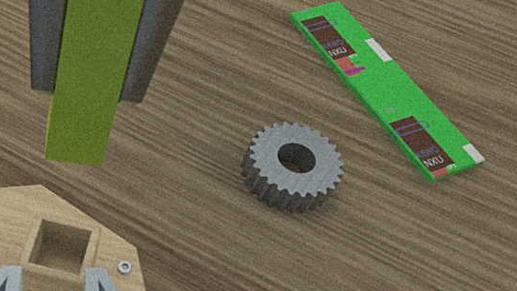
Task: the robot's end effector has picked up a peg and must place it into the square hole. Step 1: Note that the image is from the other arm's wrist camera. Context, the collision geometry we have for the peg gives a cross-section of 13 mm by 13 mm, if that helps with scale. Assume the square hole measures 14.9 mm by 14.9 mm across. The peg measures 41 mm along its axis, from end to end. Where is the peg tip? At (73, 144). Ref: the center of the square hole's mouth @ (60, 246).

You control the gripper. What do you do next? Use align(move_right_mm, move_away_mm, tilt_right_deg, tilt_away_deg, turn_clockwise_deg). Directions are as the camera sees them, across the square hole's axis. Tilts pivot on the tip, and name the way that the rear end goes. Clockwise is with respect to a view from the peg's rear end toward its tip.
align(-1.2, -4.5, -5, -9, 13)
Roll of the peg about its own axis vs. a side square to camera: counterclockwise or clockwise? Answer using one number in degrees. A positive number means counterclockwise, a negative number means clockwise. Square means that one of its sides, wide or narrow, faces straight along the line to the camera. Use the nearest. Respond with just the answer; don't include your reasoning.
6.4
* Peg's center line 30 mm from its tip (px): (96, 27)
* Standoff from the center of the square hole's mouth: 39.2 mm
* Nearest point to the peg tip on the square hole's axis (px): (66, 159)
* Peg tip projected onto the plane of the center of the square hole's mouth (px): (65, 233)
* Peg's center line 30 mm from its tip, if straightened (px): (82, 40)
